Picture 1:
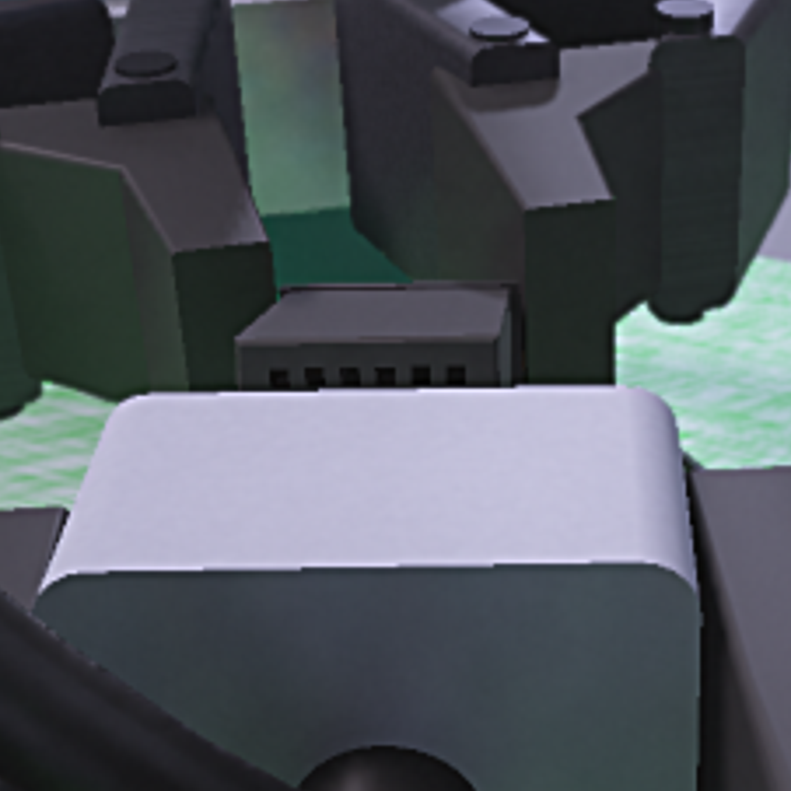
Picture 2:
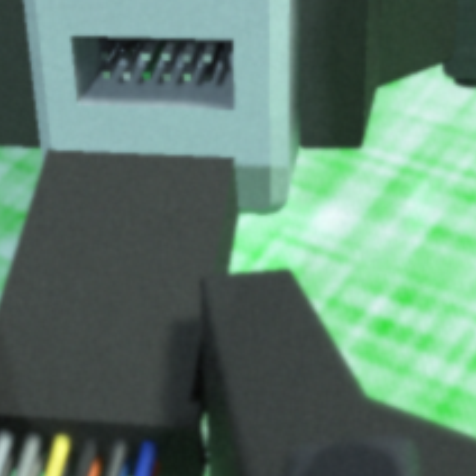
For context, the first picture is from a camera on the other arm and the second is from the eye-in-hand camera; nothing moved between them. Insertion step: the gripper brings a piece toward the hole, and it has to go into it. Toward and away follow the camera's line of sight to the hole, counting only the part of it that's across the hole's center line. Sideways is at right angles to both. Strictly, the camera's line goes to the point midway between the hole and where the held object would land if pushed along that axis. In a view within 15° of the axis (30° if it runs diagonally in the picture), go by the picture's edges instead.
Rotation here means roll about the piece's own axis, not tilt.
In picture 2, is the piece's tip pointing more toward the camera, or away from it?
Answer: away

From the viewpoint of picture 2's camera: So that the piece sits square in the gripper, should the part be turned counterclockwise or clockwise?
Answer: clockwise
